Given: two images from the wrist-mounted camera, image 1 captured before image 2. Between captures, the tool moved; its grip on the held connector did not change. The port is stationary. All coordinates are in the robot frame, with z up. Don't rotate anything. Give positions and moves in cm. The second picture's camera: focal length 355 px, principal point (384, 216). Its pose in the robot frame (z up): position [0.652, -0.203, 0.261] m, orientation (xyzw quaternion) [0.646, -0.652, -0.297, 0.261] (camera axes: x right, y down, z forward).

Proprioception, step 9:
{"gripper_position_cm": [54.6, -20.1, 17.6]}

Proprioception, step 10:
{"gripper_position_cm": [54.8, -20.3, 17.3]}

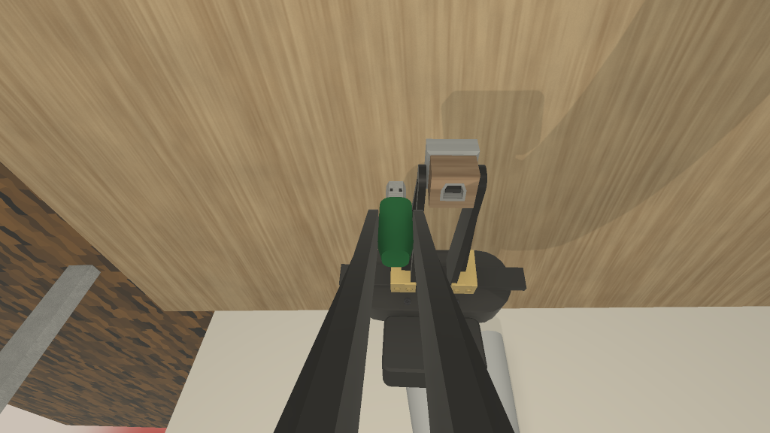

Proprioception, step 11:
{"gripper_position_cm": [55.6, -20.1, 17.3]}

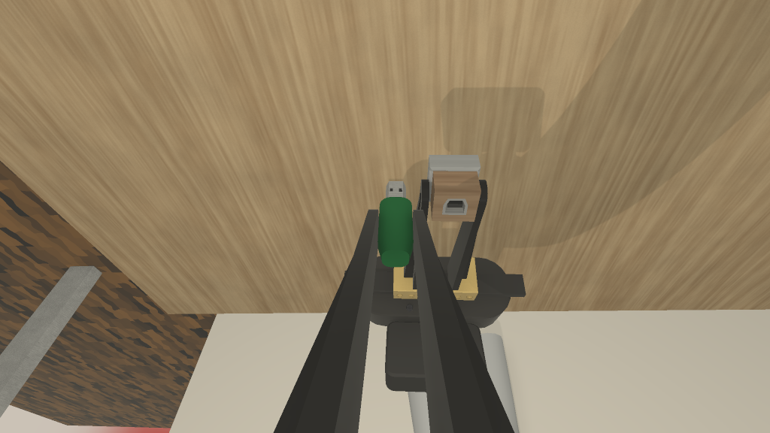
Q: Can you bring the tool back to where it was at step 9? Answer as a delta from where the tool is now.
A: [-1.0, 0.0, 0.3]
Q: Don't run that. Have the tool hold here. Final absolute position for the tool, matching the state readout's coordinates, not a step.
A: [55.6, -20.1, 17.3]
